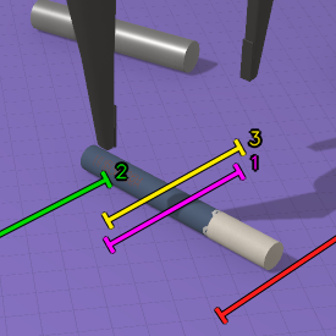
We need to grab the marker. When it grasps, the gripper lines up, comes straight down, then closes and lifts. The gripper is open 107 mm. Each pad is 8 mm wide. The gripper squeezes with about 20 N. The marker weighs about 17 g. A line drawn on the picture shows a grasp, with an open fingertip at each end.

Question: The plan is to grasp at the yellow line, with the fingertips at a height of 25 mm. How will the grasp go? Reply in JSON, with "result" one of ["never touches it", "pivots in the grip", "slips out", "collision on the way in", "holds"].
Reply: {"result": "never touches it"}
